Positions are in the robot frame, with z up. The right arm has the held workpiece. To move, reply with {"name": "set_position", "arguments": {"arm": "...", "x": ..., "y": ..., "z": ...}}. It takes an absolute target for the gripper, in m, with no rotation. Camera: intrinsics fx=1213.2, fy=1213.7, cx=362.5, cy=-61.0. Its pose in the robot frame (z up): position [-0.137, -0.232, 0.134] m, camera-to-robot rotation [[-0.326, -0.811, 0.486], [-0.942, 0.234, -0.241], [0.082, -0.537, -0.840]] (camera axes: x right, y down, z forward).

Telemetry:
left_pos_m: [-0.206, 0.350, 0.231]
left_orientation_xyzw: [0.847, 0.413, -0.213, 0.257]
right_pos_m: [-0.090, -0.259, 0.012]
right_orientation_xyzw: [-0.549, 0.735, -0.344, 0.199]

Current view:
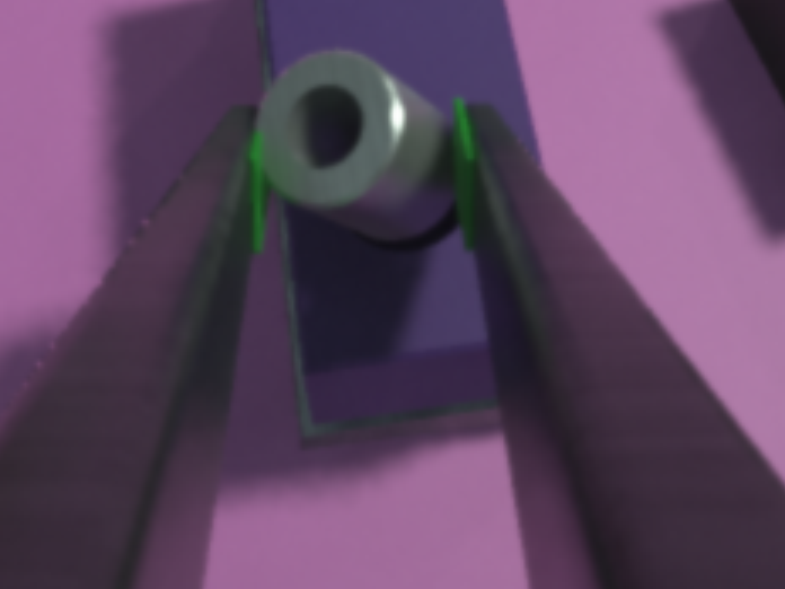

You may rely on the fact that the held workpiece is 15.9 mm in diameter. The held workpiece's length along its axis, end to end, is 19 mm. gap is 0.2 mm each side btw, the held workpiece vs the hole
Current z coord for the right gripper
0.012 m

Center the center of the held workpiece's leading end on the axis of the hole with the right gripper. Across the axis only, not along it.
{"name": "set_position", "arguments": {"arm": "right", "x": -0.090, "y": -0.260, "z": 0.012}}

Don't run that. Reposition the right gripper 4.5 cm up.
{"name": "set_position", "arguments": {"arm": "right", "x": -0.090, "y": -0.259, "z": 0.057}}
